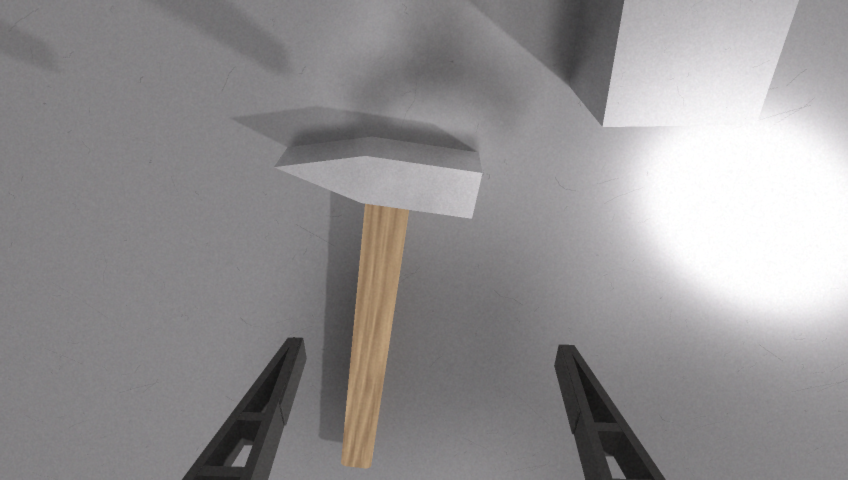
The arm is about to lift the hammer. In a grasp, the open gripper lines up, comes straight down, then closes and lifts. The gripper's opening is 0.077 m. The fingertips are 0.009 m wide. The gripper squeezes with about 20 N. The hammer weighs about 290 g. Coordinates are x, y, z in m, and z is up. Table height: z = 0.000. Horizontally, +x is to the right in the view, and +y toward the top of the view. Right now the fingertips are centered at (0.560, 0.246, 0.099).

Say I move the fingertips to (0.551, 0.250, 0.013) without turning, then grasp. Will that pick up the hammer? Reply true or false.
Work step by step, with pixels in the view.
Open fingertips: (329, 204) and (500, 208)
Their height above the table: 0.013 m
Way in: clear.
The fingers overlap it by 0.009 m from their tips.
Width at the pads: 0.048 m
Once gripped, the pads press on it about 5° from head-on.
Weight: about 290 g
Center of mass: (393, 202), 0.014 m horizontally from the middle of where it's gripped
The pads can hold that.
Answer: true
